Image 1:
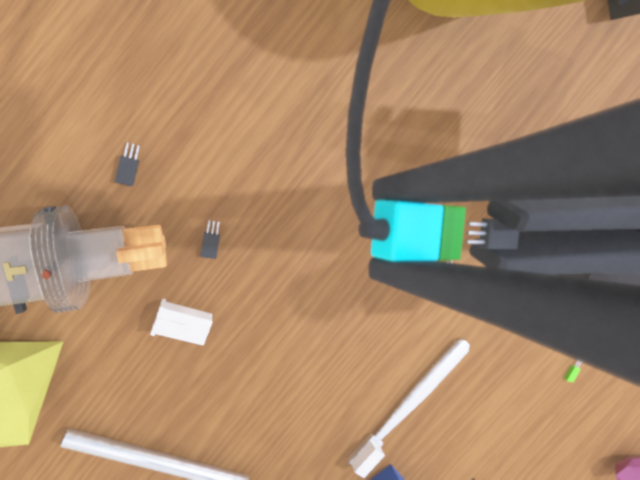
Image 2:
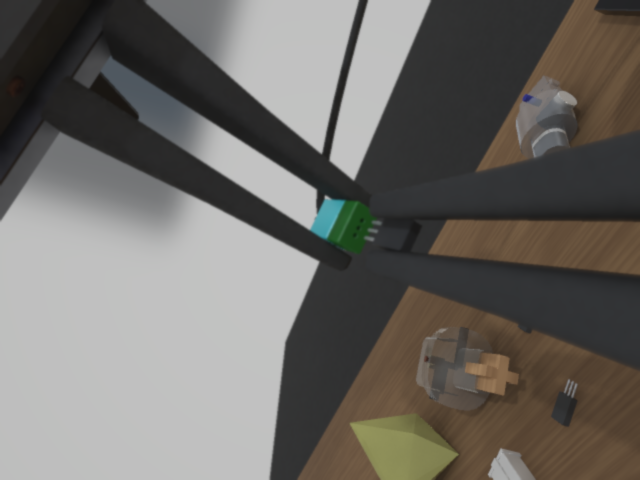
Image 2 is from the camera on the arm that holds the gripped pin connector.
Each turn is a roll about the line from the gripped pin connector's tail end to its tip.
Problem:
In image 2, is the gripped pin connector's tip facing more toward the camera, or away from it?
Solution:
away

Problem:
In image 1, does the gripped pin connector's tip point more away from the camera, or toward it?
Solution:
toward

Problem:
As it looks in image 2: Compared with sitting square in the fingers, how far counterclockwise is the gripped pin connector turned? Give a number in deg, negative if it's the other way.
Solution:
-23
